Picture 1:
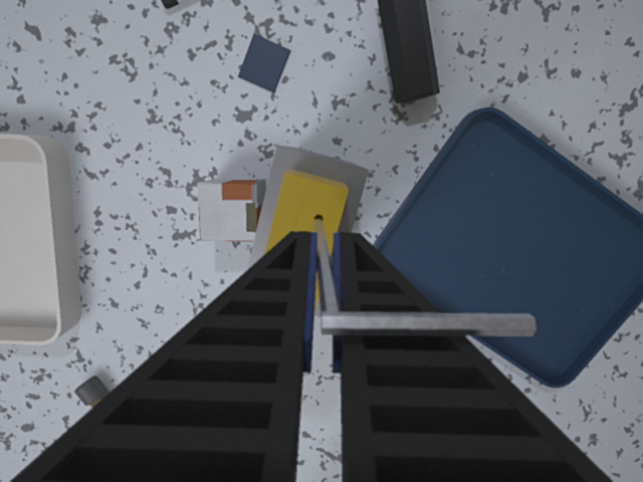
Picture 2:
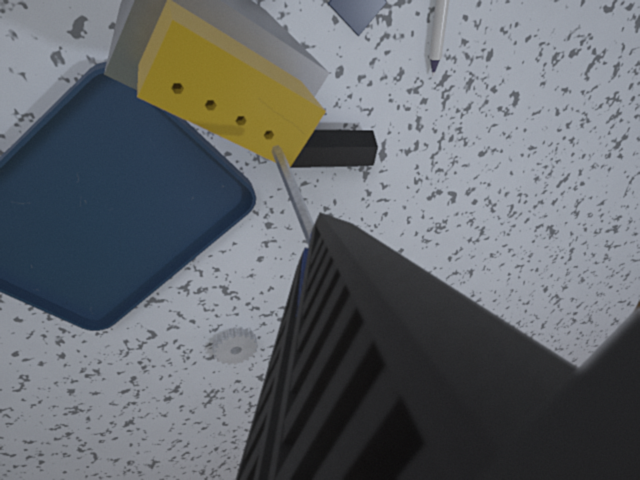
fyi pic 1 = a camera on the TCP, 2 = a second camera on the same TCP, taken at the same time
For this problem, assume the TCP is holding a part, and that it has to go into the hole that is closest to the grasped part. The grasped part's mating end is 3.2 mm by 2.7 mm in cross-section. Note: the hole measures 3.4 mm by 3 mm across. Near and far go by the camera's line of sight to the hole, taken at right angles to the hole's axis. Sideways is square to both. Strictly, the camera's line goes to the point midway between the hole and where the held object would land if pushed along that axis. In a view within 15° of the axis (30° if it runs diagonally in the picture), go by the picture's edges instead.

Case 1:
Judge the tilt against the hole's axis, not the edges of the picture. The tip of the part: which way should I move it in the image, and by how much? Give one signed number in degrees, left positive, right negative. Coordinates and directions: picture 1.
-3°
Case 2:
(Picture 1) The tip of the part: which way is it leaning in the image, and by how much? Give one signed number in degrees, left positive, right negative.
3°
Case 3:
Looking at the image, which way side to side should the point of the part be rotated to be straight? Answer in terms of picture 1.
Right
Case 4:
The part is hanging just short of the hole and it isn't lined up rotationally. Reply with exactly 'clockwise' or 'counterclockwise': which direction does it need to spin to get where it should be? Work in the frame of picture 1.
clockwise
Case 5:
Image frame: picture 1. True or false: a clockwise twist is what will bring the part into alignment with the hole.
True
